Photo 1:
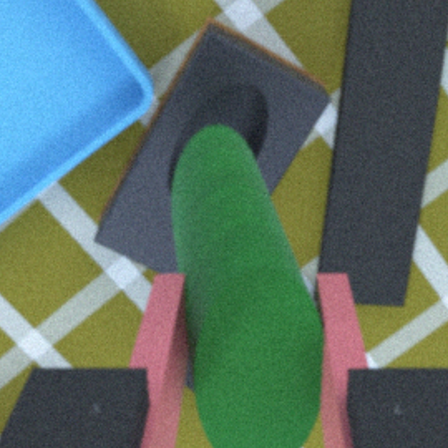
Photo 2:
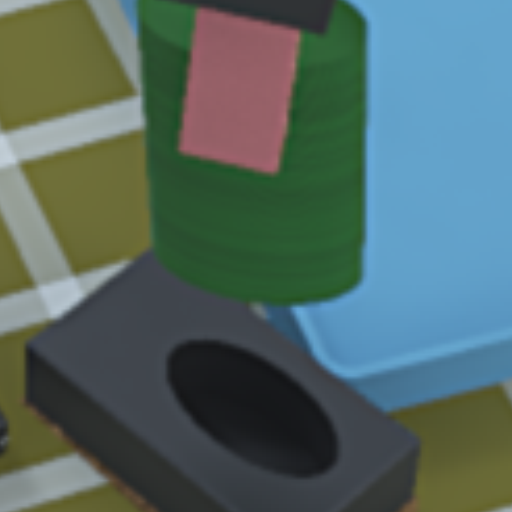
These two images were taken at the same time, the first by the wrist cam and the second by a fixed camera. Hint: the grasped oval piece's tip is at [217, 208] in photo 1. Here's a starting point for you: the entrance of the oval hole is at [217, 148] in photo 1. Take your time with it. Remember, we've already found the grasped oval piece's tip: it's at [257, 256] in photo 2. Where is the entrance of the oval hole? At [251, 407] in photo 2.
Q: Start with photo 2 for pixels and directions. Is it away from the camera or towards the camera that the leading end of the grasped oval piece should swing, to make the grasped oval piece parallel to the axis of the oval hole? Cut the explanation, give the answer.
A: Towards

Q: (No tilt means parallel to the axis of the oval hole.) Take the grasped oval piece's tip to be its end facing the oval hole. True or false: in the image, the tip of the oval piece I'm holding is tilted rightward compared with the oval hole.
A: True

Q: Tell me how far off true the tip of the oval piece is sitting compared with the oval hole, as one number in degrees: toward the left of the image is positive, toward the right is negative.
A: -4°

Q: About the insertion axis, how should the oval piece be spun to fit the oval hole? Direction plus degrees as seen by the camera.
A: CW 30°

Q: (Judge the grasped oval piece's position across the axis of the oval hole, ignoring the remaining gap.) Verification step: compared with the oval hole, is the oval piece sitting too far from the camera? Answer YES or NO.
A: YES
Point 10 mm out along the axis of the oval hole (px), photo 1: [218, 158]
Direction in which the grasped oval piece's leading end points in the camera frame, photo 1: [-0.15, -0.52, 0.84]
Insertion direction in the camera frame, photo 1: [-0.07, -0.49, 0.87]
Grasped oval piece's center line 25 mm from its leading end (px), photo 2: [255, 176]
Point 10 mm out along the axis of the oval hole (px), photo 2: [254, 376]
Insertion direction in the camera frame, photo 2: [0.02, 0.71, 0.71]
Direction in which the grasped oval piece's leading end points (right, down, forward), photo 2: [0.09, 0.66, 0.75]
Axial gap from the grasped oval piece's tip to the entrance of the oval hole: 45.4 mm
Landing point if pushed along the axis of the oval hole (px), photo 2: [245, 401]
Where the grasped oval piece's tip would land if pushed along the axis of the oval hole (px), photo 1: [214, 153]
